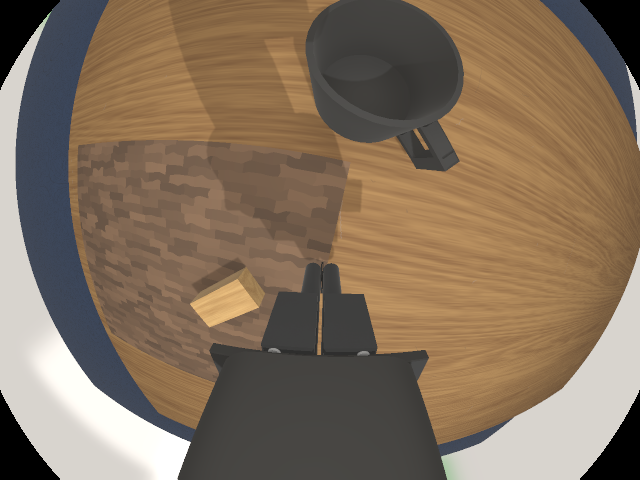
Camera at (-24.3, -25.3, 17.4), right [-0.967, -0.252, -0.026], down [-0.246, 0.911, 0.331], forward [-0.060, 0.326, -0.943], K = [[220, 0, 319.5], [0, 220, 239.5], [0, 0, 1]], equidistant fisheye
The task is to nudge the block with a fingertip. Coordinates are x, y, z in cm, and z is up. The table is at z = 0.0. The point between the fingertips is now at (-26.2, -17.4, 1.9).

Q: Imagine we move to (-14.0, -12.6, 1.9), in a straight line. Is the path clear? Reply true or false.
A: false

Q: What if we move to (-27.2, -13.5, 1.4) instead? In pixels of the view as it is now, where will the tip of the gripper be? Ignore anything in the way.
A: (322, 308)
